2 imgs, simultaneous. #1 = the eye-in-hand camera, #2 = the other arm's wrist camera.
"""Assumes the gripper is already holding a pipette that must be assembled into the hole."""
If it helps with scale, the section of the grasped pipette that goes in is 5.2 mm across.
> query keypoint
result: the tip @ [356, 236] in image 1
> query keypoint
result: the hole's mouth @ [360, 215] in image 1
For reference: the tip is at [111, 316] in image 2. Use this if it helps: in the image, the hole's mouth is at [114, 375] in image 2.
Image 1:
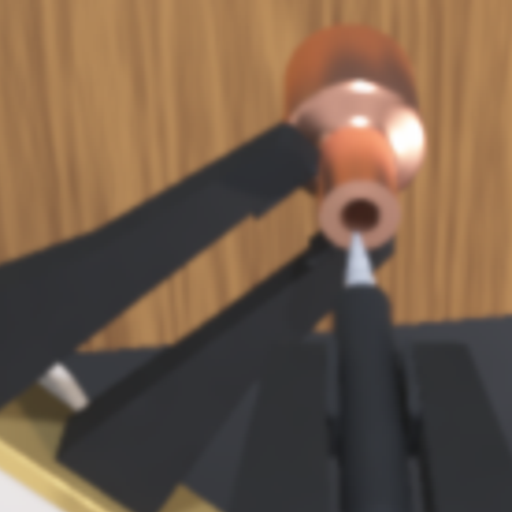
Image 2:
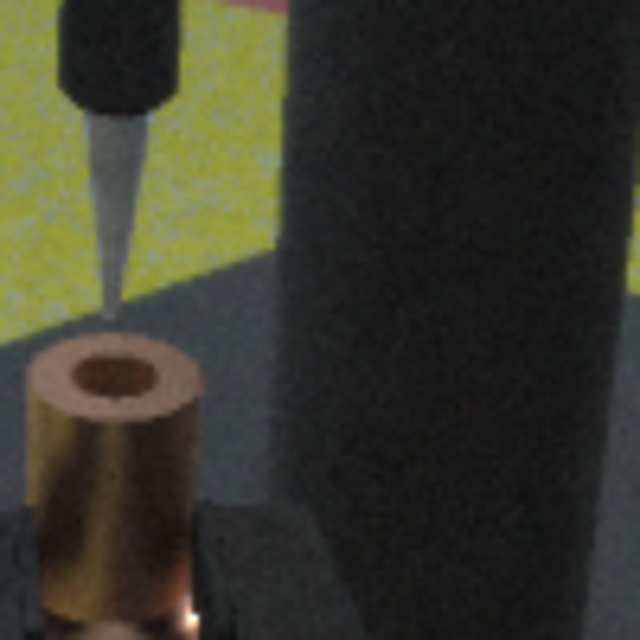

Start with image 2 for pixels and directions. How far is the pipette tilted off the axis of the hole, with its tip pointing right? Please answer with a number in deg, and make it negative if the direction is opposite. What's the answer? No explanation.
0
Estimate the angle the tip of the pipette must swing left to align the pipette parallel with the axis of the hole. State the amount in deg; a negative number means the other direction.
0
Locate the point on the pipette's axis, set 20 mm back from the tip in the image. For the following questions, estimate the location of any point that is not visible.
[119, 58]
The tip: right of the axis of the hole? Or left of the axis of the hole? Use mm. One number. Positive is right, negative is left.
-0.4
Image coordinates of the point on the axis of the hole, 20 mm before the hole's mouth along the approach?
[122, 127]
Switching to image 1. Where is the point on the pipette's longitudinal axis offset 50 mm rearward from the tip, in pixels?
[373, 468]
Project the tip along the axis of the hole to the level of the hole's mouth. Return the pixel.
[354, 217]
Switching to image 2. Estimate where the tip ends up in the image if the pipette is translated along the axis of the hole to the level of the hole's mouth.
[109, 381]
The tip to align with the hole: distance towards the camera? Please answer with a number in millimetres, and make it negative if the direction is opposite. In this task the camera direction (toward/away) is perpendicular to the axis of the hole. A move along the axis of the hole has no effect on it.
-0.8
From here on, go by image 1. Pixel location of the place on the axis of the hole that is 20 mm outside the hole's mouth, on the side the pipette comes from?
[366, 290]
